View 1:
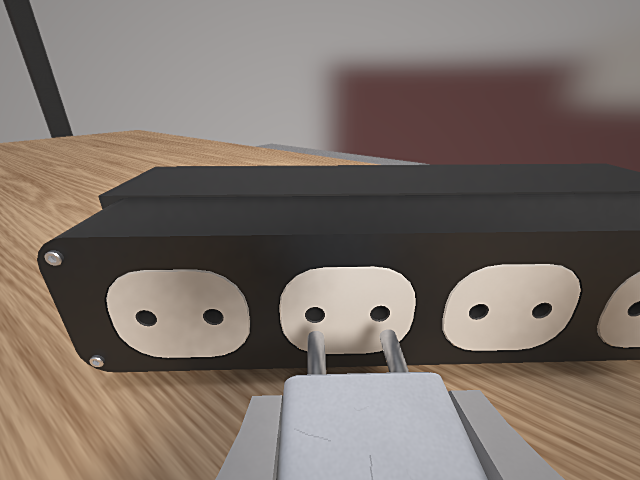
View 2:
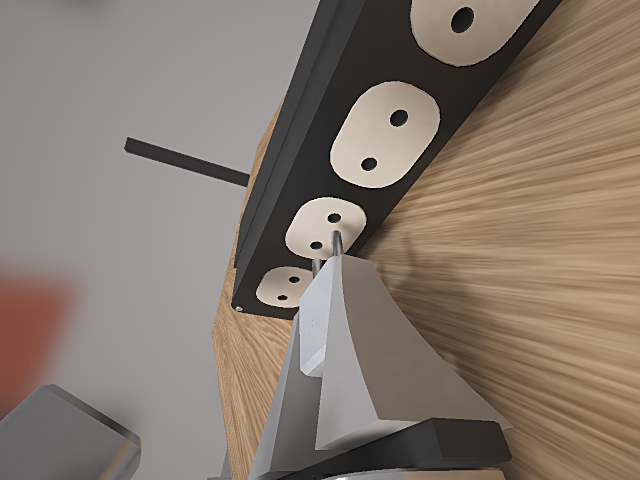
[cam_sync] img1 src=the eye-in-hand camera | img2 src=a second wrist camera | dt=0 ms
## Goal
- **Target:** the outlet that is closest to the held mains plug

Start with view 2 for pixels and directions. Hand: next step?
It's lined up and straight, so push it straight in.
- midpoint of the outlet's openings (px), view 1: [347, 314]
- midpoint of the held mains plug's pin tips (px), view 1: [351, 335]
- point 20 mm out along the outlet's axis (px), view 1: [356, 369]
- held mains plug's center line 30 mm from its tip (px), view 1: [371, 452]
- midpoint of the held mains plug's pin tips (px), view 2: [325, 247]
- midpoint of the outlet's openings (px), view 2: [324, 232]
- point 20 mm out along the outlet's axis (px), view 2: [328, 268]
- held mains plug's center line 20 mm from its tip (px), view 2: [329, 286]
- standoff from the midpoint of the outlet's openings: 8.9 mm
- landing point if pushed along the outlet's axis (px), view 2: [324, 232]
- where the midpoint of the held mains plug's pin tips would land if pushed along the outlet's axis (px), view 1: [347, 313]
